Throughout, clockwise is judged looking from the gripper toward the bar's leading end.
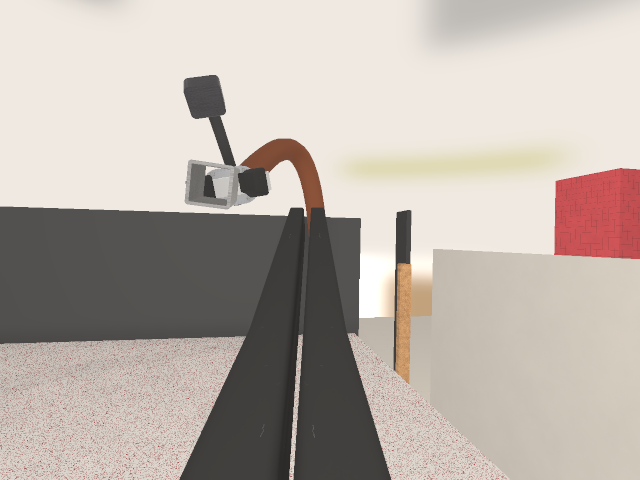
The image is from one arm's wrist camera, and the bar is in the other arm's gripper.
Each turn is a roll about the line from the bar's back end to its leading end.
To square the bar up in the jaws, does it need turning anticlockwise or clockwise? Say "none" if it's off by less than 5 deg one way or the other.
clockwise

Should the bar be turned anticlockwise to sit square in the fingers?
no
